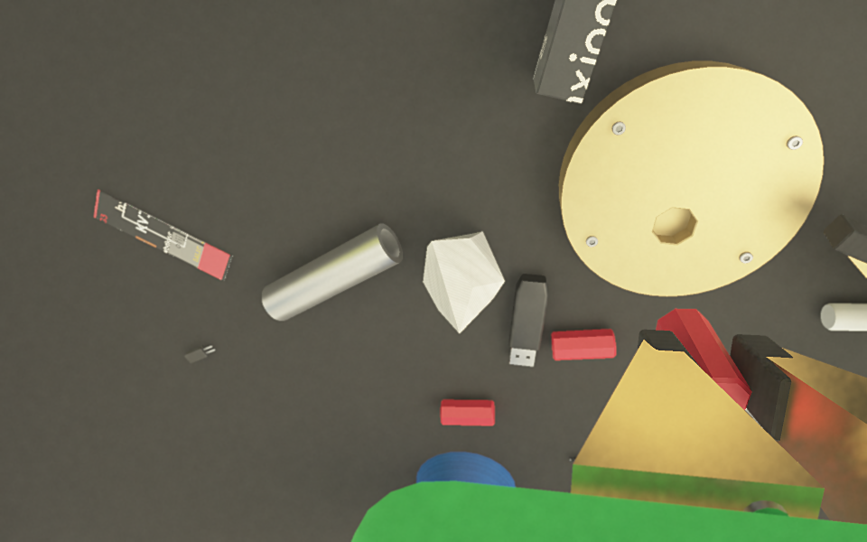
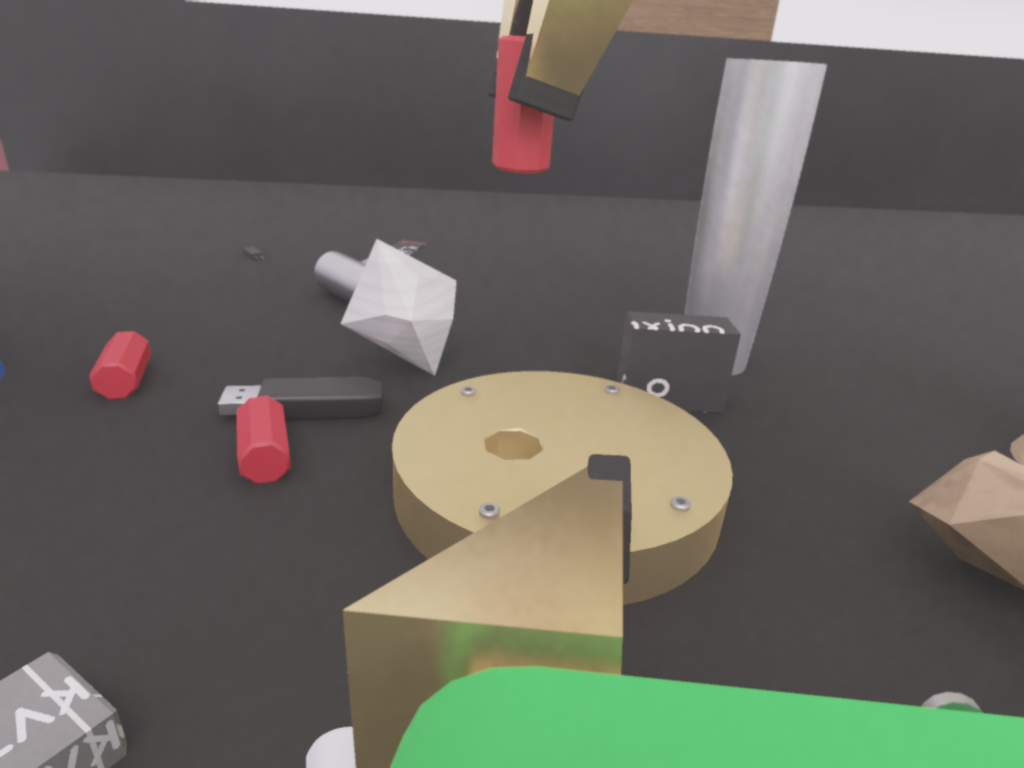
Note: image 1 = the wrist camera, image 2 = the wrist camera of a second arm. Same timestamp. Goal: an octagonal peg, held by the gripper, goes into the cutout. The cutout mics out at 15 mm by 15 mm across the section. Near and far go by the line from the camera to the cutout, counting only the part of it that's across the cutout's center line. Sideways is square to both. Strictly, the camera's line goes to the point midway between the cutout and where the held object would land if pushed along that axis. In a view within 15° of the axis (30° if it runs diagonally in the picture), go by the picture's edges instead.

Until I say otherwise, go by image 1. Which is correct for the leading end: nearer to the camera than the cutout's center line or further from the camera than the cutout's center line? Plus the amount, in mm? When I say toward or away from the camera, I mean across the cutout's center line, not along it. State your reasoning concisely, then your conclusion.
Image 1: leading end at [679, 326], cutout at [674, 226]
Image 2: leading end at [520, 168], cutout at [513, 443]
Let g be the gap along the axis, d the offset away from image 1's camera, and s the offset to the right in image 1
s ≈ -13.3 mm
In image 1 it looks 24.6 mm out along the axis: 0.5 g + 0.87 d + 0.05 s = 24.6
In image 2 it looks 67.7 mm out along the axis: 0.85 g - 0.39 d - 0.34 s = 67.7
Solving: g = 69.4 mm, d = -10.8 mm
Final answer: Nearer, 10.8 mm

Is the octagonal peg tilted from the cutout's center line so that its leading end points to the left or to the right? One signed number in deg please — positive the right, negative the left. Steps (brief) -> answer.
Leading end at [679, 326]
10 mm back along its center line: [692, 349]
If it were straight, that would be at [690, 349]
The difference has a component of 1.1 px to the right
At about 4.15 px/mm, that's 1.1 / 4.15 = 0.3 mm
Its back end leans asin(0.3 / 10) = 2° that way, so its leading end points to the left
Final answer: -2

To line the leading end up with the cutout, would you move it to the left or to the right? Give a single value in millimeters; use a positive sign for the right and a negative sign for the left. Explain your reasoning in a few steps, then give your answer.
Leading end at [679, 326], cutout at [674, 226]
Gap along the axis ≈ 69.1 mm
Pushed straight in, it lands at [630, 222]
Its miss has a component of 36.7 px to the left
Scale that way ≈ 2.76 px/mm
Offset = 36.7 / 2.76 = 13.3 mm
Final answer: +13.3
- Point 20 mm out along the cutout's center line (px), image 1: [690, 250]
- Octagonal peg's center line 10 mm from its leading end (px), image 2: [523, 124]
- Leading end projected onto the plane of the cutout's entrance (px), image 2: [504, 413]

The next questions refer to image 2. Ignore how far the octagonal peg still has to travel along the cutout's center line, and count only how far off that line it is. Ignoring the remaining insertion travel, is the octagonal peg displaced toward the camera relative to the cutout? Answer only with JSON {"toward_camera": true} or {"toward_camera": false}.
{"toward_camera": false}

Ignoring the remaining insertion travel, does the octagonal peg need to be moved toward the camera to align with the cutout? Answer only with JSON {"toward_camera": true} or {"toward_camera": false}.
{"toward_camera": true}
